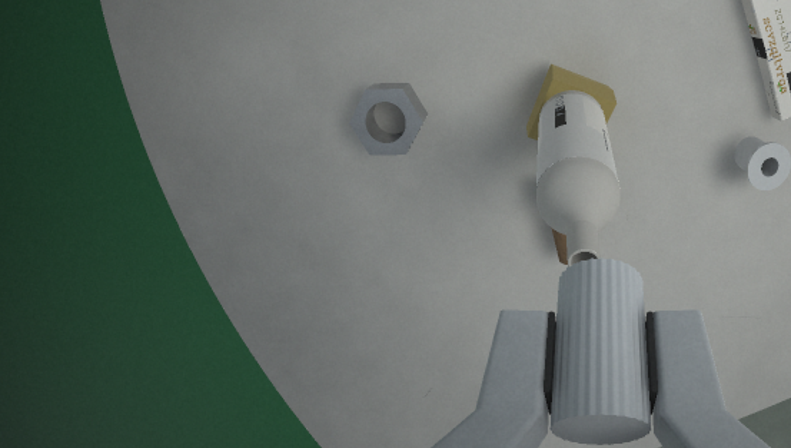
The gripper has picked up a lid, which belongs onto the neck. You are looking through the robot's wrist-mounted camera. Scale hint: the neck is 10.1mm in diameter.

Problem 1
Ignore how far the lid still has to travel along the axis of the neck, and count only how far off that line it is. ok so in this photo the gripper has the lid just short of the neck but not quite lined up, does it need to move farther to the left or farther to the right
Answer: farther to the left
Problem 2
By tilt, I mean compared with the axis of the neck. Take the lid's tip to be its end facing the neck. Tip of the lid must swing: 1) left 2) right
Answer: 1
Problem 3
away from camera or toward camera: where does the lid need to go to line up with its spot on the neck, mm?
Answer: away from camera, 33 mm
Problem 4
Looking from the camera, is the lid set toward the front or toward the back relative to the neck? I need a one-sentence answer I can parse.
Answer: It is set toward the front.
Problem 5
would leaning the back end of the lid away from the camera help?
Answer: no
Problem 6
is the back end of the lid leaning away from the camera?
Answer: yes
